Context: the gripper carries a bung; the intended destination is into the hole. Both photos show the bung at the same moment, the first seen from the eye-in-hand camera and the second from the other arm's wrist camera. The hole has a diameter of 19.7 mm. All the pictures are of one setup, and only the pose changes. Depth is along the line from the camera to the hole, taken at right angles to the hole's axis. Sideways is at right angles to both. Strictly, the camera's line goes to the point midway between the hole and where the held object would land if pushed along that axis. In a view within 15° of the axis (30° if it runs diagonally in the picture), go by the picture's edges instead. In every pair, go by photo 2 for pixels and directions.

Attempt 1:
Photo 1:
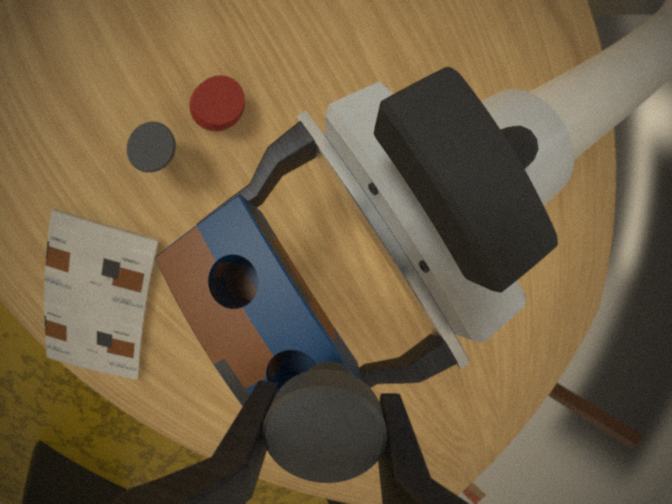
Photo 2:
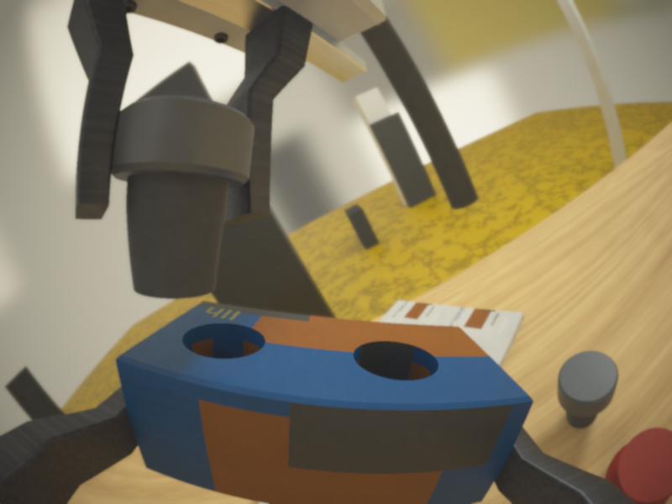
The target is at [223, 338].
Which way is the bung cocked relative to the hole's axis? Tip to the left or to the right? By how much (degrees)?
0.5° right

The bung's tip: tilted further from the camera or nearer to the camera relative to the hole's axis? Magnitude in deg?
2.3° nearer
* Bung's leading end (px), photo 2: [174, 287]
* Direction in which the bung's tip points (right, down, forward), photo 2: [-0.07, 0.99, 0.09]

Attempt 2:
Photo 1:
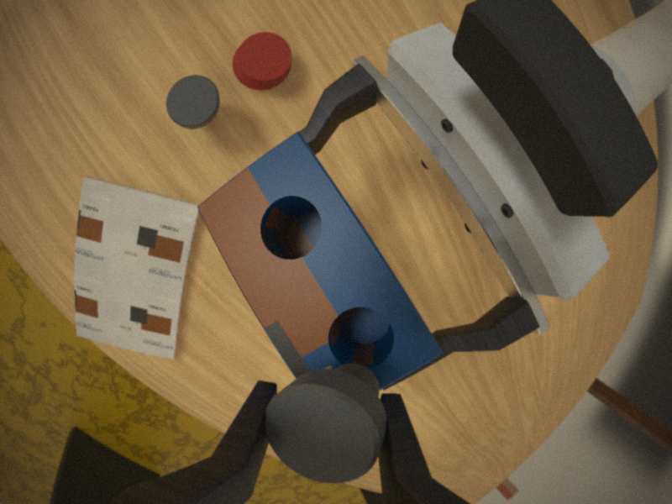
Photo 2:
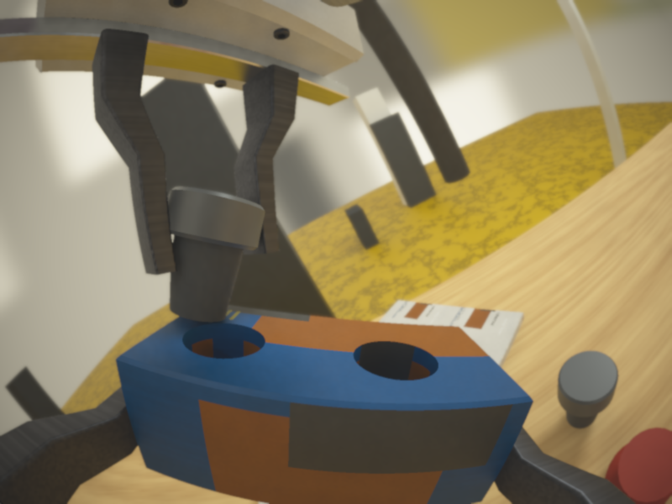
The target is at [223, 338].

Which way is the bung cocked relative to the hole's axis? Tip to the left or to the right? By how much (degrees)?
8.5° left

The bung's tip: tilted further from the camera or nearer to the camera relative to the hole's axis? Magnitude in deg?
5.0° nearer
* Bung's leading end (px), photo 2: [197, 312]
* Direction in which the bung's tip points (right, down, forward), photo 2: [-0.20, 0.98, -0.02]

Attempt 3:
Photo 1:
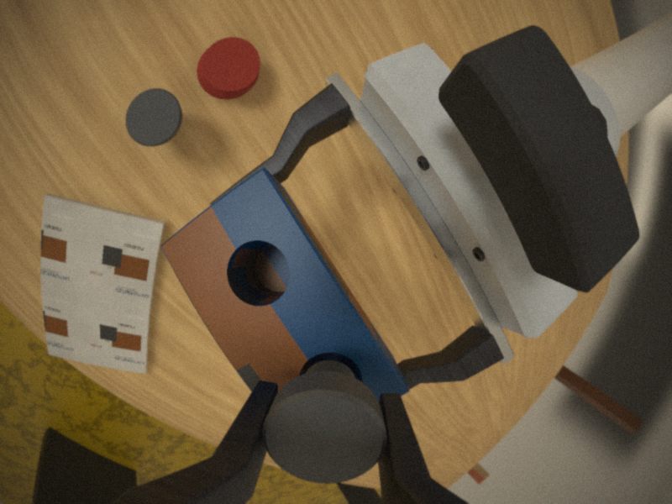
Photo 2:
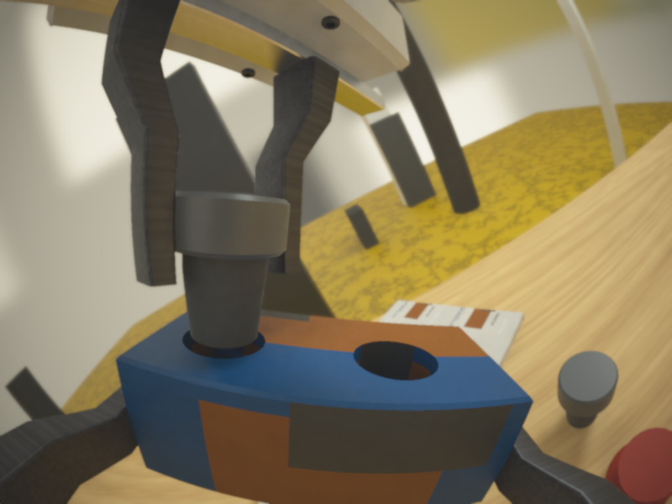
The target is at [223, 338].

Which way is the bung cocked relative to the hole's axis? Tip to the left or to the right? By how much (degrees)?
0.1° left

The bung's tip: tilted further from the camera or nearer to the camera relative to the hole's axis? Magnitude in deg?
0.4° further
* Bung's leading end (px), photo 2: [224, 332]
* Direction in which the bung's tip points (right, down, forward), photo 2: [-0.10, 0.99, 0.12]

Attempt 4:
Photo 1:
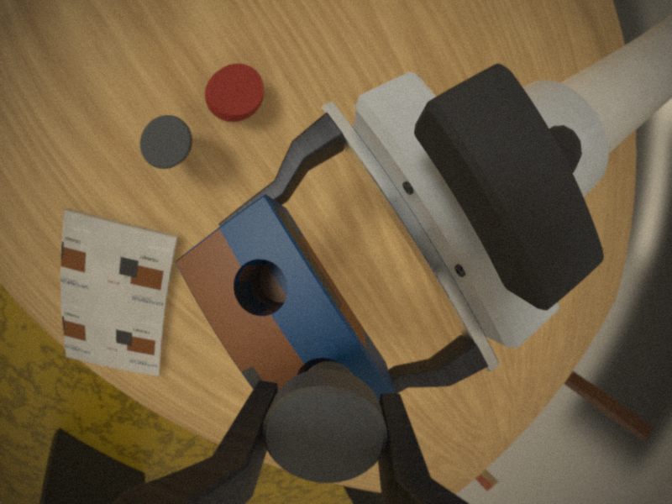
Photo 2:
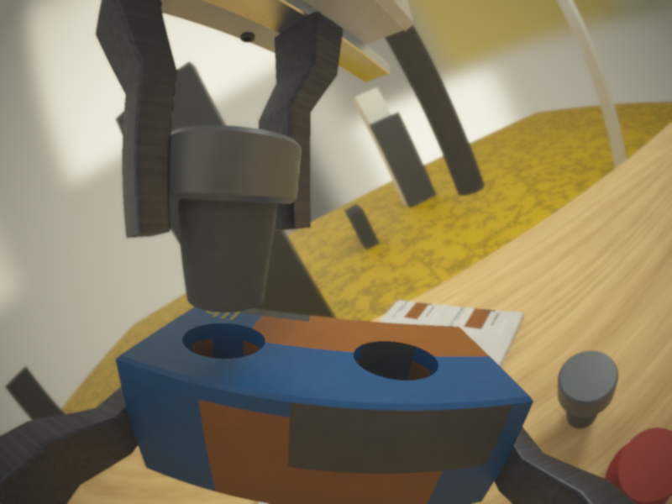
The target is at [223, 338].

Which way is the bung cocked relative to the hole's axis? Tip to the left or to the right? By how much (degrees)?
1.3° right

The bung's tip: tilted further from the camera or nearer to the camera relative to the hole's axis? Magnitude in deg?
2.5° further
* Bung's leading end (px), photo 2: [225, 297]
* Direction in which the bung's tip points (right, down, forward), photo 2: [-0.09, 0.98, 0.17]

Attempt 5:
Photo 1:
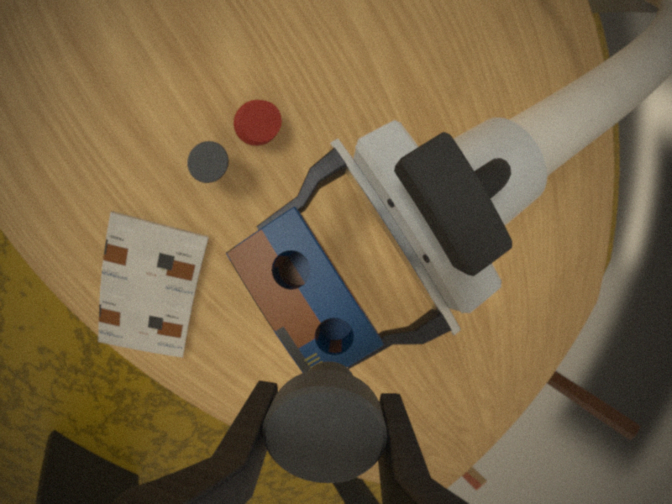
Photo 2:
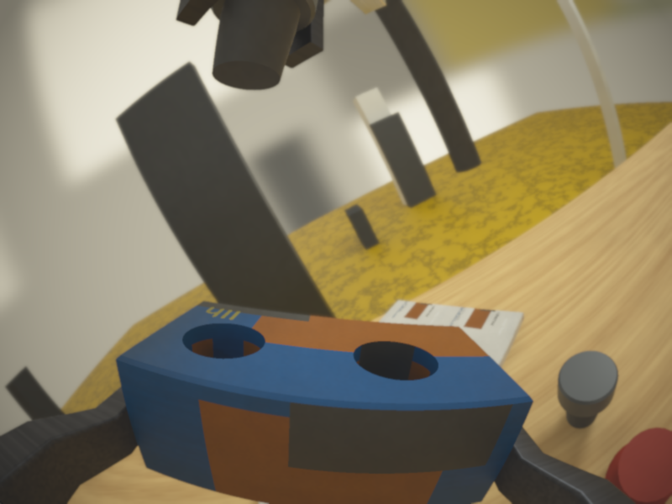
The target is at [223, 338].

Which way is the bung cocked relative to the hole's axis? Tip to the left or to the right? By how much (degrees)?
0.0°

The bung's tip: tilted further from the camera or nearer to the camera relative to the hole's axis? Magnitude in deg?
0.0°
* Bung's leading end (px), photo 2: [245, 77]
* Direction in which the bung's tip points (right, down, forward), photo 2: [-0.10, 0.99, 0.12]
